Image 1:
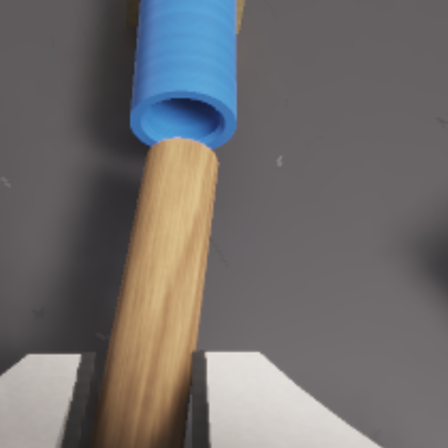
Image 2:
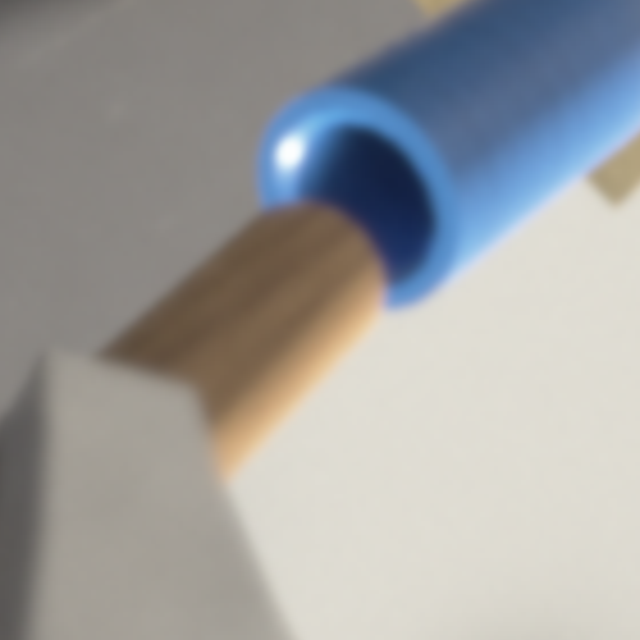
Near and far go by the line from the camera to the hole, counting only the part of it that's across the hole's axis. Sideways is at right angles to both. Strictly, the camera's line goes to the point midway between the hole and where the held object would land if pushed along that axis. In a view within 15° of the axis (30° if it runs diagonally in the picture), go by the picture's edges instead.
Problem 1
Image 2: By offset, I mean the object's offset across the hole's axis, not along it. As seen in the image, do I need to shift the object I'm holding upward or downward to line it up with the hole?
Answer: upward
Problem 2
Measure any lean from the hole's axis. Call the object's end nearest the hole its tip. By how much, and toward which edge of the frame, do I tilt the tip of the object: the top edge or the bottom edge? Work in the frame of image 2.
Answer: 4.6° toward the bottom edge
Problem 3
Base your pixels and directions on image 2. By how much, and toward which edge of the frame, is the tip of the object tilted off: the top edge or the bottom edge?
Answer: 4.6° toward the top edge
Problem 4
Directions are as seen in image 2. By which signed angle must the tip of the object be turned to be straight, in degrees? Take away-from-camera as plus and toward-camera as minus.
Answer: -6.4°
